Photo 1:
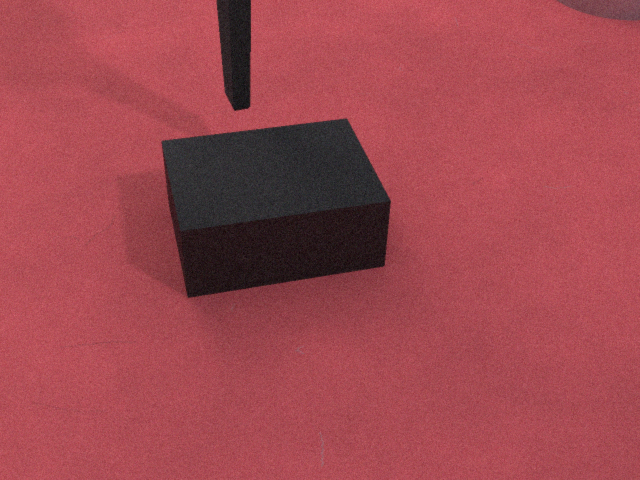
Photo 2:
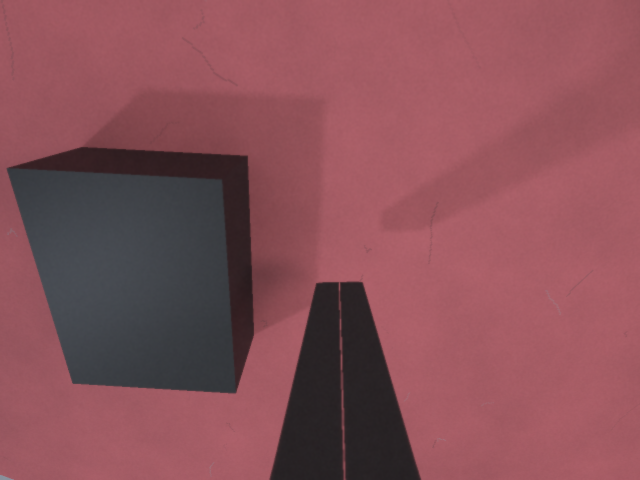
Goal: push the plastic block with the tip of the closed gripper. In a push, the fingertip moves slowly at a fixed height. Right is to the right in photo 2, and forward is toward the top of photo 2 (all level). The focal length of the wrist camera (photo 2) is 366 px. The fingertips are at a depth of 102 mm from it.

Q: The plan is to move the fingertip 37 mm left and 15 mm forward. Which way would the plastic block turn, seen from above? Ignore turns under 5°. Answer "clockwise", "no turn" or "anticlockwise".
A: anticlockwise
